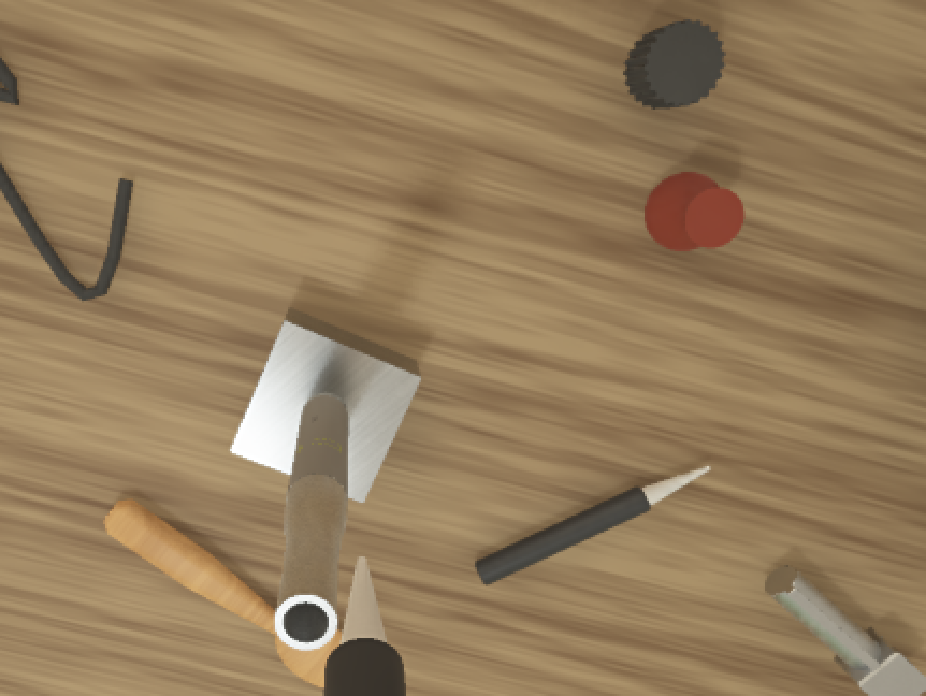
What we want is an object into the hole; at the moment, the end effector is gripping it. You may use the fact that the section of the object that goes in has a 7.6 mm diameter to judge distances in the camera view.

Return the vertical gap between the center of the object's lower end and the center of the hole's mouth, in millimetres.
25.0
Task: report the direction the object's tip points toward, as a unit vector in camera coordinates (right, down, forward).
[-0.01, -0.39, 0.92]
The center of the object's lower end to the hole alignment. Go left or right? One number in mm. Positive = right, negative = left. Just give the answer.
-9.6
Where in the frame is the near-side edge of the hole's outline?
[306, 601]
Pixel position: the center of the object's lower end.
[361, 560]
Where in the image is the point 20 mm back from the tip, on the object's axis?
[363, 635]
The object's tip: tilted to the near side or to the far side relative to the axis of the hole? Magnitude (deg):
5° to the near side
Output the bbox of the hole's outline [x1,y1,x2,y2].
[282, 601, 329, 642]
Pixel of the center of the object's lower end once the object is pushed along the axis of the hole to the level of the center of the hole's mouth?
[360, 501]
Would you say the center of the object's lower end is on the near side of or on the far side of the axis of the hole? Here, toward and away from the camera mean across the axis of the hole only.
Near side
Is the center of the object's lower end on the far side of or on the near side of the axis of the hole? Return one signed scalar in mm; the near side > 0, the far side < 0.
26.9
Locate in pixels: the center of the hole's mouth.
[305, 622]
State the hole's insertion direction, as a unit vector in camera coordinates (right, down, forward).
[-0.01, -0.30, 0.95]
